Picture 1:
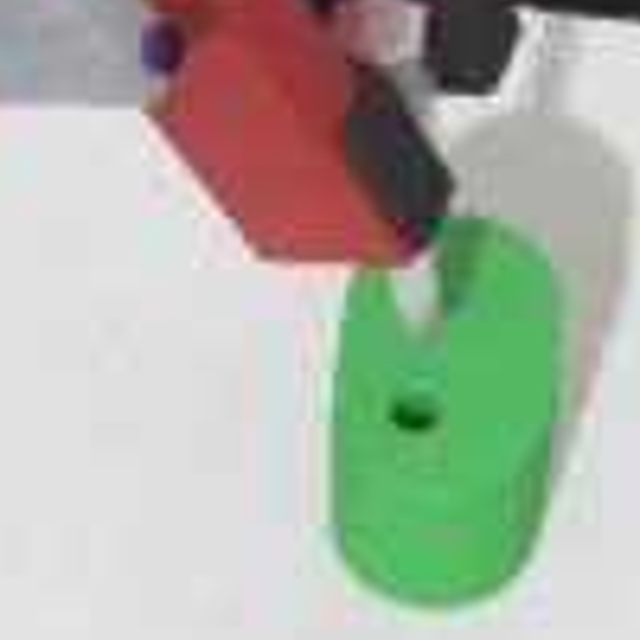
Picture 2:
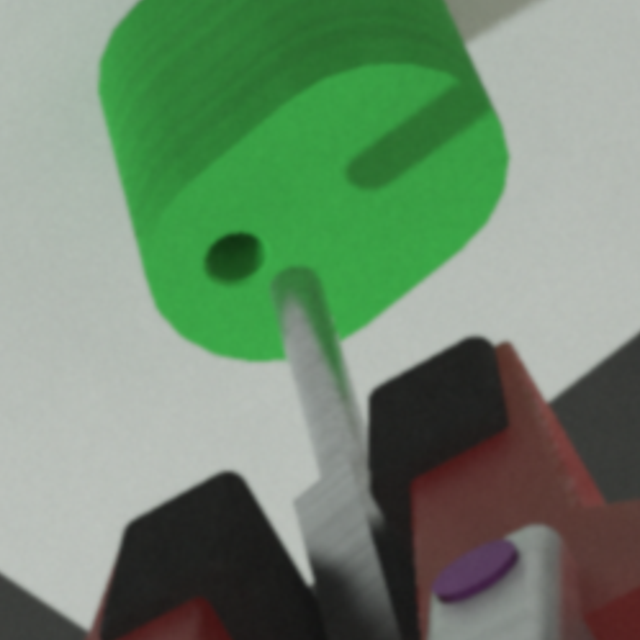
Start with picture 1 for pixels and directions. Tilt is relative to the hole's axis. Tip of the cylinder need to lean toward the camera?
No
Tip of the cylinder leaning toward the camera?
Yes
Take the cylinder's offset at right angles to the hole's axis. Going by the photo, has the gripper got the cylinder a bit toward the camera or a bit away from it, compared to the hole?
A bit away from the camera, 4.0 mm.
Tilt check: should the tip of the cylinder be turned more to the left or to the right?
left
